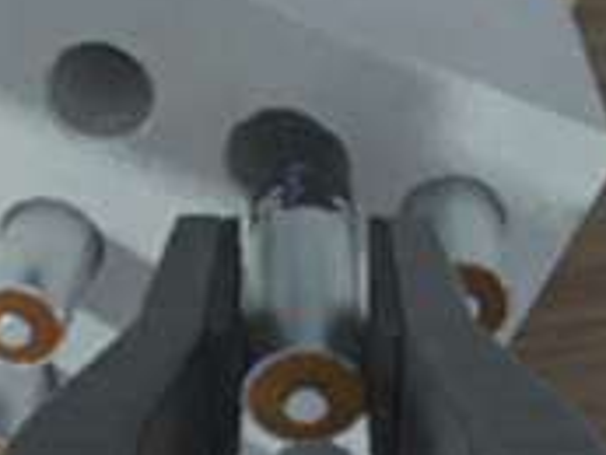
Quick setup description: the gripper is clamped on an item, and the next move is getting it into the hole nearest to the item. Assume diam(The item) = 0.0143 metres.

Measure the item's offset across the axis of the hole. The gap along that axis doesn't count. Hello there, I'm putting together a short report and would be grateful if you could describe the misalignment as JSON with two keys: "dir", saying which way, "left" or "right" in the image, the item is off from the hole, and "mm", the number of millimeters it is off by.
{"dir": "right", "mm": 3.2}
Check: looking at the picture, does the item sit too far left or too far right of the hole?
Too far right
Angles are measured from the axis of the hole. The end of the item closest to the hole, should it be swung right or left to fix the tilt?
It should be swung right.
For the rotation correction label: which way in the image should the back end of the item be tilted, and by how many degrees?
Left, 4°
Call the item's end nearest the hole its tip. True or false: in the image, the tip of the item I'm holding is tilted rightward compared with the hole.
False
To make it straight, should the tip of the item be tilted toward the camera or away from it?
The tip should be tilted 2° away from the camera.
